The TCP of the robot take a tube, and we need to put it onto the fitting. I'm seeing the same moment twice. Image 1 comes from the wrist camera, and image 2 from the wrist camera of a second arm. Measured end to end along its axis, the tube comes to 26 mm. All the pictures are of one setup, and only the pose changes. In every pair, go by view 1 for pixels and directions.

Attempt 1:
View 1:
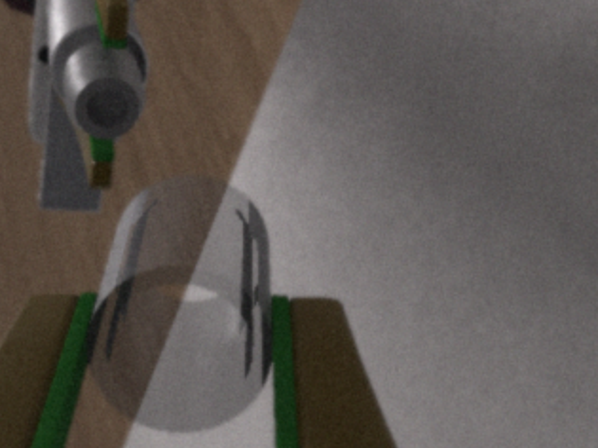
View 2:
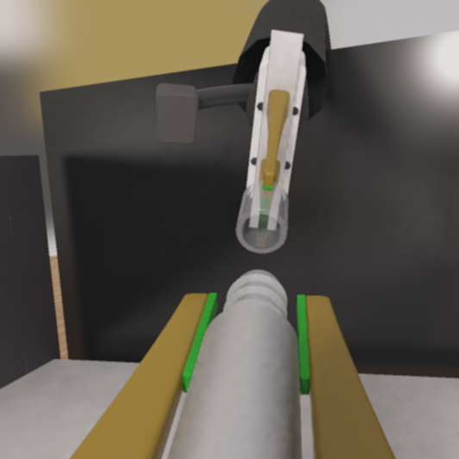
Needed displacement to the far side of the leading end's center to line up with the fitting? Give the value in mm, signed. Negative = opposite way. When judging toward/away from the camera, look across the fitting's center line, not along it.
0

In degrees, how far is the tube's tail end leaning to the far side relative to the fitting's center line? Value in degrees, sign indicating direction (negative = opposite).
-3
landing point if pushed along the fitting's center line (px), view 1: (147, 97)
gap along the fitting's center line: 64 mm

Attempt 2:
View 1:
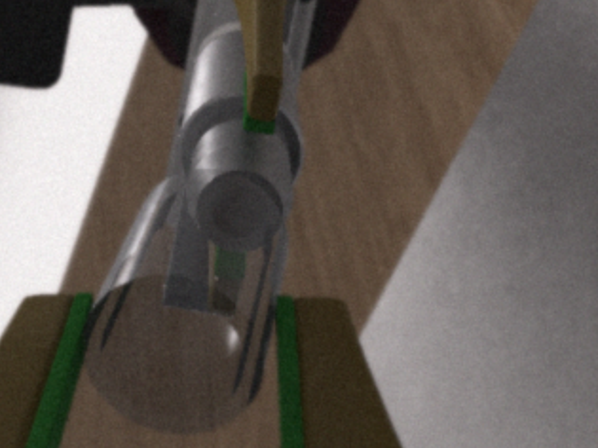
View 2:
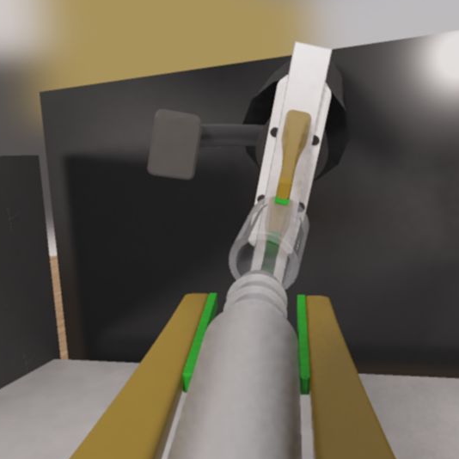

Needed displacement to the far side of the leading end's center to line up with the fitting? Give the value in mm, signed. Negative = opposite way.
0

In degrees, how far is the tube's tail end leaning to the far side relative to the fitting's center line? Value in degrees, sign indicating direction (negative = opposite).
+7
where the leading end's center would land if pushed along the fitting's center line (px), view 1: (214, 212)
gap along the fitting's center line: 9 mm
